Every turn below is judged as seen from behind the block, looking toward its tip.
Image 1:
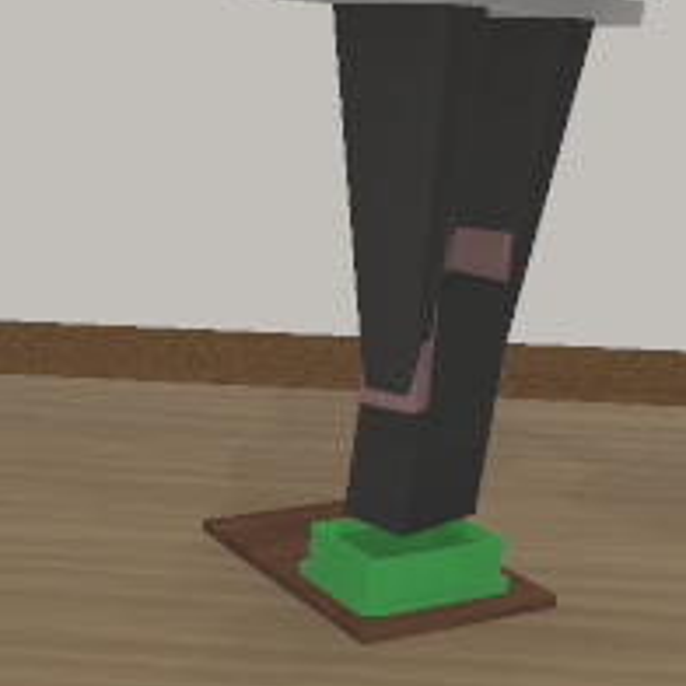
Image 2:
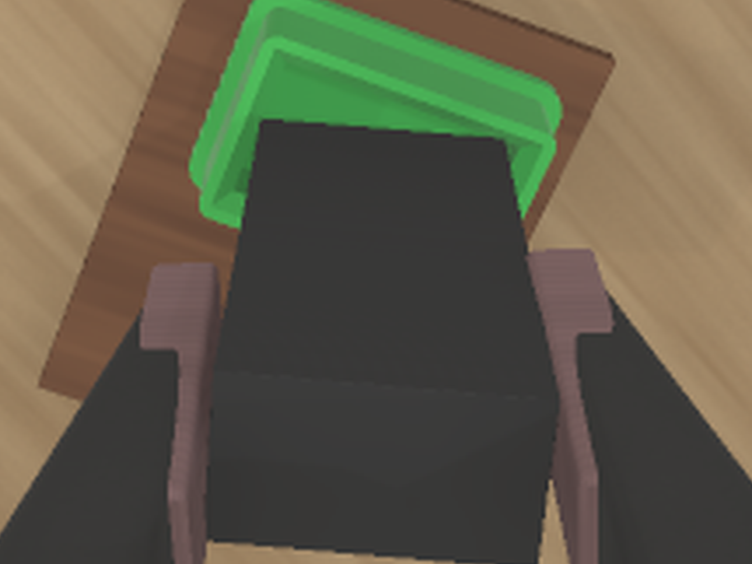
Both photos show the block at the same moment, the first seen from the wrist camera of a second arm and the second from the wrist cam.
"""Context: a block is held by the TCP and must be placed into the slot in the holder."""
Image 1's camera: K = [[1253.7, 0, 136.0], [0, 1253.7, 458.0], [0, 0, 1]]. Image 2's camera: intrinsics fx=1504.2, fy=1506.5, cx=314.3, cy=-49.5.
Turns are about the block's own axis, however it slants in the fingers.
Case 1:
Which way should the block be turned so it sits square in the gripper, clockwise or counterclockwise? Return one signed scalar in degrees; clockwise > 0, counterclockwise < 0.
-7
